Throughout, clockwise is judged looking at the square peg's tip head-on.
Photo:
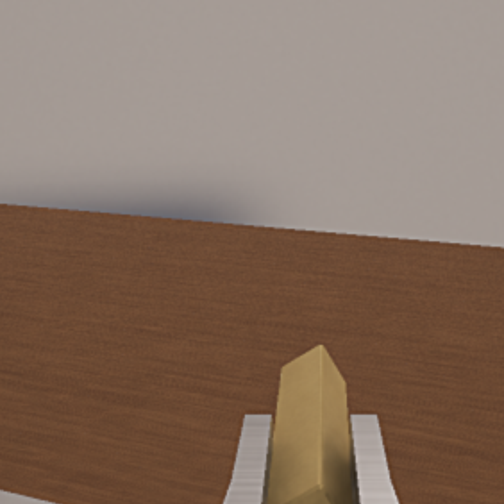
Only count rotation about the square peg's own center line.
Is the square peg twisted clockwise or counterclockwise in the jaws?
Clockwise
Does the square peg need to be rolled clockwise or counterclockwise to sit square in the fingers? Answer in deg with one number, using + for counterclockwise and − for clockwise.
31
